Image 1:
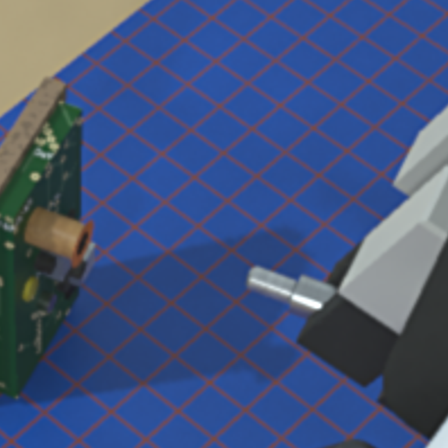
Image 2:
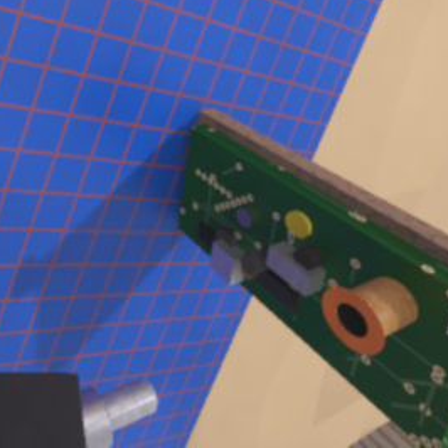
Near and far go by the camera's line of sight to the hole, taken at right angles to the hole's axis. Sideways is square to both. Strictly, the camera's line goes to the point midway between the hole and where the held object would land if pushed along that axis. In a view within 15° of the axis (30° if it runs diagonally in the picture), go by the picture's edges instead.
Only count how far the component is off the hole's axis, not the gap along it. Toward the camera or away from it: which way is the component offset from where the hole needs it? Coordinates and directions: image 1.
Away

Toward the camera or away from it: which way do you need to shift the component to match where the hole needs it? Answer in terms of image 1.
Toward

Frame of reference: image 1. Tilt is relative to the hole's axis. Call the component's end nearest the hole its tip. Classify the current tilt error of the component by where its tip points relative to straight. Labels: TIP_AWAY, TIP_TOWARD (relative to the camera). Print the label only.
TIP_TOWARD

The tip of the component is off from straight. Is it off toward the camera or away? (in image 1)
toward

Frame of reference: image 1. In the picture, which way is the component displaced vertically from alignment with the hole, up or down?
Up

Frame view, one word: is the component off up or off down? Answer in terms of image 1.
up

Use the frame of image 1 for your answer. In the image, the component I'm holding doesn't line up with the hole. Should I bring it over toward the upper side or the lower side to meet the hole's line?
lower
